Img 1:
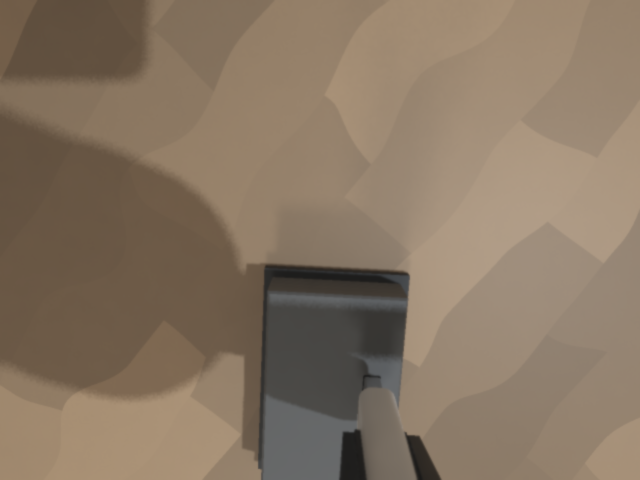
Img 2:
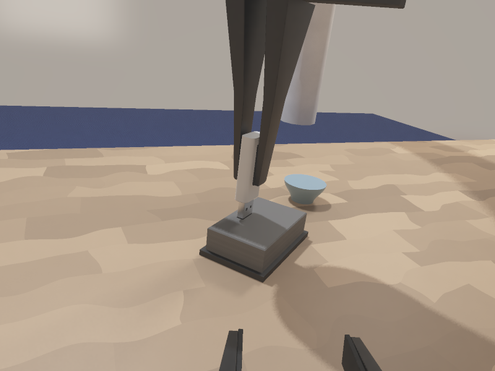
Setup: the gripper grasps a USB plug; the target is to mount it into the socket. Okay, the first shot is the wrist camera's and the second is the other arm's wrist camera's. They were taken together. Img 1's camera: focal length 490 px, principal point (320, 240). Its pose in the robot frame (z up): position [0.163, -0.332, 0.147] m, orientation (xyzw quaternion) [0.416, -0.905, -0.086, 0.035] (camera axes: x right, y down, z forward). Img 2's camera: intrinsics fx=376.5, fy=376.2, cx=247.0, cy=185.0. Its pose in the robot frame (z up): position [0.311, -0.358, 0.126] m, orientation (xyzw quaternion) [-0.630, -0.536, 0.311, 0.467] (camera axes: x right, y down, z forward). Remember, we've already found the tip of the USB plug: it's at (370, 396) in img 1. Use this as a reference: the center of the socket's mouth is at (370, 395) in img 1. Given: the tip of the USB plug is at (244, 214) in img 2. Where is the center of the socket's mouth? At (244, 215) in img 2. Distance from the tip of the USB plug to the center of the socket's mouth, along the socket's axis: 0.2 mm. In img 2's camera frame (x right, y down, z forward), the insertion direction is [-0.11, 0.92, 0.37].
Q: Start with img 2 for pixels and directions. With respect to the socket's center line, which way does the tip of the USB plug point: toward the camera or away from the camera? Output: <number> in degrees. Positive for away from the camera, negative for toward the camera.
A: 0

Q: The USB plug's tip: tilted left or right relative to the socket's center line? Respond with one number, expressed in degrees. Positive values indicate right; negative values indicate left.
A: 0

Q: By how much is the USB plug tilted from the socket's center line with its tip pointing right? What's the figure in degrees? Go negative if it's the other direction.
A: 0

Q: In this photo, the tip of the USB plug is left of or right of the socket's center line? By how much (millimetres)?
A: 0.0 mm

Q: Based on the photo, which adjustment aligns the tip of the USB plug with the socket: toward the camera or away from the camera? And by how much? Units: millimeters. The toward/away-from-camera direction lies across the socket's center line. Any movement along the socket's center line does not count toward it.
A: 0.2 mm toward
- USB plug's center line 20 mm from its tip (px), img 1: (378, 438)
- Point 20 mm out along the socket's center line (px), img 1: (378, 436)
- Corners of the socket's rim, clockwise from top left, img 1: (363, 374), (380, 375), (377, 416), (360, 415)
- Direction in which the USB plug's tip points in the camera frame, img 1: [0.02, -0.19, 0.98]
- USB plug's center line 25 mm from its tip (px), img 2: (249, 178)
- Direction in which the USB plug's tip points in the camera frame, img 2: [-0.12, 0.92, 0.37]
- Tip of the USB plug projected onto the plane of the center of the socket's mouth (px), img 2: (244, 215)
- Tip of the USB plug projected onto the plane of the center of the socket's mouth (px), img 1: (370, 396)

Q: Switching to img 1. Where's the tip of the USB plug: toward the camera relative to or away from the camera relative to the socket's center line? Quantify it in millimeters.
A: 0.2 mm away

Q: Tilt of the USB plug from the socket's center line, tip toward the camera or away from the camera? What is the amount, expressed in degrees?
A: 0°

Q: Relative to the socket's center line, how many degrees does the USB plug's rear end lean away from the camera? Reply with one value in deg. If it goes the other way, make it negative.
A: 0
